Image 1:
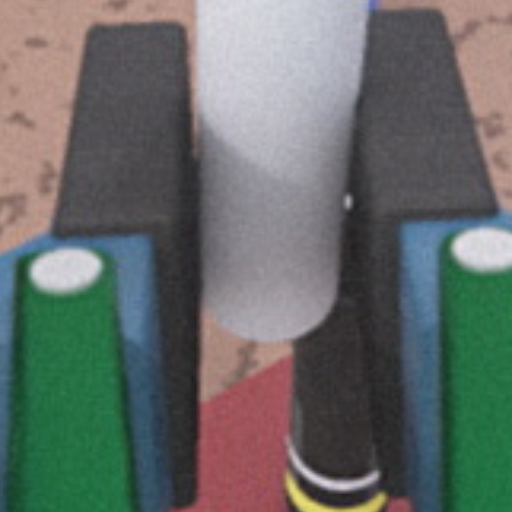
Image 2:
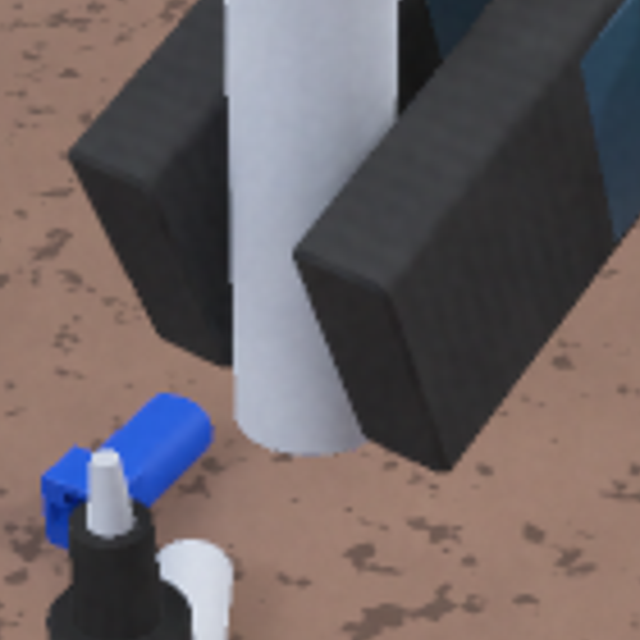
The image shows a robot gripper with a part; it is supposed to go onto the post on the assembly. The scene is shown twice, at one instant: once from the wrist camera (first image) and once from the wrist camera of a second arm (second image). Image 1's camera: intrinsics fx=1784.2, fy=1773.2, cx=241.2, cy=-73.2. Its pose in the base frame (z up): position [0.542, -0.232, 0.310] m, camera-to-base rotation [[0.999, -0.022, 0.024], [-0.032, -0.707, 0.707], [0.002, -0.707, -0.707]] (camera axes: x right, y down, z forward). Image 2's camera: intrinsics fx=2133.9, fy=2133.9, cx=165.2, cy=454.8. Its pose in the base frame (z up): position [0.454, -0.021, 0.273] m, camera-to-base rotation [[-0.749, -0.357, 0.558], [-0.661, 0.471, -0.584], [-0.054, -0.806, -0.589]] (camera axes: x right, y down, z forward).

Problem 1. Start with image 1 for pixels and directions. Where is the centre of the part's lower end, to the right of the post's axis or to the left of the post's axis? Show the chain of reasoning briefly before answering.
Bottom at [267, 281], post at [364, 154]
Gap along the axis ≈ 0.4 mm
Pushed straight on, it lands at [267, 283]
Its miss has a component of 89.9 px left
Scale that way ≈ 10.32 px/mm
Offset = 89.9 / 10.32 = 8.7 mm
=> left

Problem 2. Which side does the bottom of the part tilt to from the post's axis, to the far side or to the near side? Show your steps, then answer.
Bottom at [267, 281]
30 mm back along its center line: [278, 86]
If it were straight, that would be at [272, 75]
The difference has a component of 10.7 px to the near side
At about 9.35 px/mm, that's 10.7 / 9.35 = 1.1 mm
Its tail end leans asin(1.1 / 30) = 2° that way, so its bottom points to the far side
=> far side

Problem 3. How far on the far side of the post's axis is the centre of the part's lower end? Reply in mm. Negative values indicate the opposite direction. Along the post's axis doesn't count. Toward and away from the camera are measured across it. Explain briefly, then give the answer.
Image 1: bottom at [267, 281], post at [364, 154]
Image 2: bottom at [312, 415], post at [105, 458]
Let g be the gap along the axis, d the offset away from image 1's camera, and s the offset to the right in image 1
s ≈ -8.7 mm
In image 1 it looks -12.6 mm out along the axis: 0.61 g + 0.79 d + 0.03 s = -12.6
In image 2 it looks 2.1 mm out along the axis: 0.81 g - 0.36 d + 0.46 s = 2.1
Solving: g = 0.4 mm, d = -16.0 mm
=> -16.0
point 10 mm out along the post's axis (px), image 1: [369, 91]
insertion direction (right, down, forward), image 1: [0.00, 0.71, 0.71]
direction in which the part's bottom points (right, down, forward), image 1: [-0.02, 0.68, 0.73]
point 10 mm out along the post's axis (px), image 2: [96, 359]
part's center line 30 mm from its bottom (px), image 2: [311, 90]
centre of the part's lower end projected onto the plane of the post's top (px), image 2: [312, 418]

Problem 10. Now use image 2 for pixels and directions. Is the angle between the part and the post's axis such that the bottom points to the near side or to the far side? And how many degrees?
near side, 2 degrees
